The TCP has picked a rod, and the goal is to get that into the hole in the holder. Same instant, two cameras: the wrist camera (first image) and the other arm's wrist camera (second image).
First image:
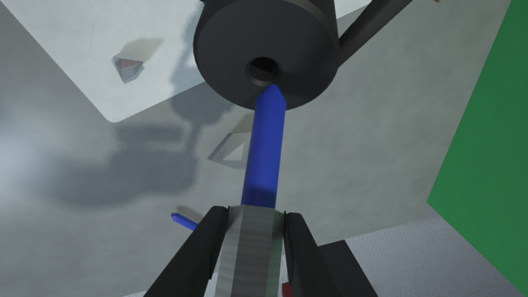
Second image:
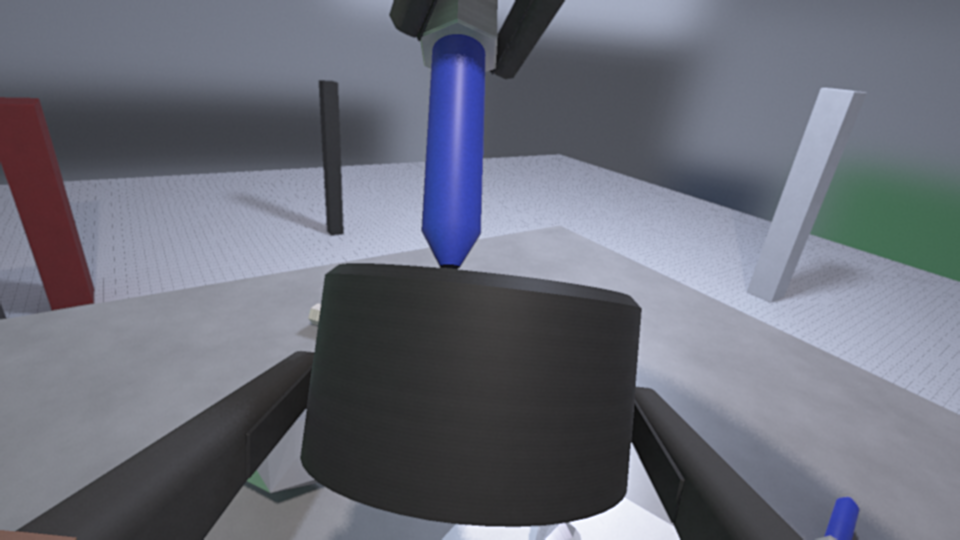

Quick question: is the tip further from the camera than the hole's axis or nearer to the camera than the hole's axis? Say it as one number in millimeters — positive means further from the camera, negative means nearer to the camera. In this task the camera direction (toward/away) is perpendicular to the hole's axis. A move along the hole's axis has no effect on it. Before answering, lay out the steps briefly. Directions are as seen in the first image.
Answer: The first image: tip at [273, 87], hole at [263, 72]
The second image: tip at [449, 266], hole at [479, 284]
Let g be the gap along the axis, d the offset away from the first image's camera, and s the offset to the right in the first image
s ≈ 4.9 mm
In the first image it looks 6.0 mm out along the axis: 0.66 g + 0.75 d - 0.02 s = 6.0
In the second image it looks 3.1 mm out along the axis: 1.0 g - 0.05 d + 0.03 s = 3.1
Solving: g = 3.2 mm, d = 5.3 mm
Final answer: 5.3
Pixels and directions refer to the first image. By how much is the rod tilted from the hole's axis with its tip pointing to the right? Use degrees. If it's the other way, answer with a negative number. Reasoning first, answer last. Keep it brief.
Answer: Tip at [273, 87]
50 mm back along its center line: [259, 194]
If it were straight, that would be at [265, 186]
The difference has a component of 4.6 px to the left
At about 2.66 px/mm, that's 4.6 / 2.66 = 1.7 mm
Its back end leans asin(1.7 / 50) = 2° that way, so its tip points to the right
Final answer: 2
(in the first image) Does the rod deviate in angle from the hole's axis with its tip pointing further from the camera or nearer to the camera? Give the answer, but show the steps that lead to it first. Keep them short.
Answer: If it were straight, the rod would be seen about 44° from end-on
It's seen about 56° from end-on
Its back end leans 56 - 44 = 12° further from the camera, so its tip points nearer to the camera
Final answer: Nearer
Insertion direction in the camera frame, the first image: [0.07, -0.84, 0.53]
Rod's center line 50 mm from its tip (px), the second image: [458, 74]
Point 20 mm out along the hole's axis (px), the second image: [489, 194]
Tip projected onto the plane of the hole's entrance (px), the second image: [448, 281]
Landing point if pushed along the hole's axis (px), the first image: [273, 82]
